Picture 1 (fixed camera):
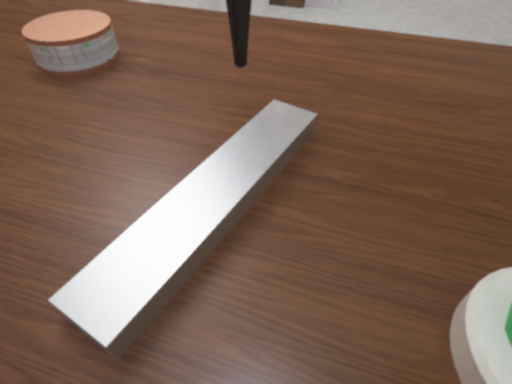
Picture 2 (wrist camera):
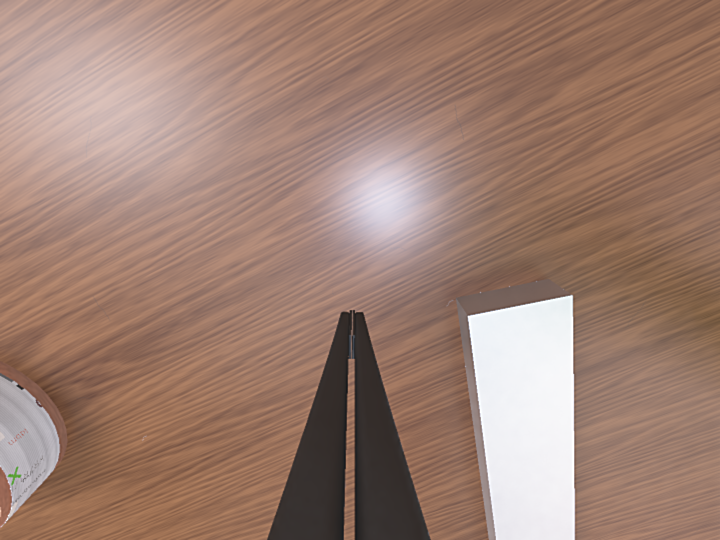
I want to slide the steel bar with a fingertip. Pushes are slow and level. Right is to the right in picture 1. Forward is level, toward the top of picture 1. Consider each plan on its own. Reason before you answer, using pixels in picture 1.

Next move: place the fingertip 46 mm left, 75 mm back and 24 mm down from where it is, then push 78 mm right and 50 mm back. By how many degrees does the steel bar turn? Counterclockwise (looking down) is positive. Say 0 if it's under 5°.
Center of mass: (218, 193)
Path: (179, 140) to (283, 185)
Looking along the push, its line passes 32 mm left of the center of mass.
Pushing on the left turns it clockwise.
Answer: -28

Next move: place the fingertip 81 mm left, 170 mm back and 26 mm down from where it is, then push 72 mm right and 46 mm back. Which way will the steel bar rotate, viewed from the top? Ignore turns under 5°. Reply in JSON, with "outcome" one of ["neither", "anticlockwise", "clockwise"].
Center of mass: (218, 193)
Path: (94, 241) to (209, 318)
Looking along the push, its line passes 67 mm right of the center of mass.
Pushing on the right turns it counterclockwise.
Answer: {"outcome": "anticlockwise"}

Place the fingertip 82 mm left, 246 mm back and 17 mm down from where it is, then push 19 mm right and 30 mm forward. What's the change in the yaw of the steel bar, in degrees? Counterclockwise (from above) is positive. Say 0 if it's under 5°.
Center of mass: (218, 193)
Path: (26, 379) to (95, 310)
The line of the push goes through the center of mass.
That leaves almost no lever to turn it.
Answer: 0

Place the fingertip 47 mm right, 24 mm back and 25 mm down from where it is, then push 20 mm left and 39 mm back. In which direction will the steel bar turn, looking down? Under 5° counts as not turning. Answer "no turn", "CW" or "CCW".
Center of mass: (218, 193)
Path: (294, 105) to (272, 131)
Looking along the push, its line passes 1 mm left of the center of mass.
That leaves almost no lever to turn it.
Answer: no turn

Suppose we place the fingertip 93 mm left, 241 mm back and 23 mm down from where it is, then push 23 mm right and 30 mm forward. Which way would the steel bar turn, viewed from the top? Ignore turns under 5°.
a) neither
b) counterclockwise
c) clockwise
Center of mass: (218, 193)
Path: (11, 371) to (88, 306)
The line of the push goes through the center of mass.
That leaves almost no lever to turn it.
Answer: a

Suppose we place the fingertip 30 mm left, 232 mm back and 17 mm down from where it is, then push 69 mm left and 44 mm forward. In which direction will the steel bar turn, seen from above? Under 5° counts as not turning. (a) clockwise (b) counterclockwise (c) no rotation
Center of mass: (218, 193)
Path: (158, 345) to (44, 260)
Looking along the push, its line passes 92 mm left of the center of mass.
Pushing on the left turns it clockwise.
Answer: a
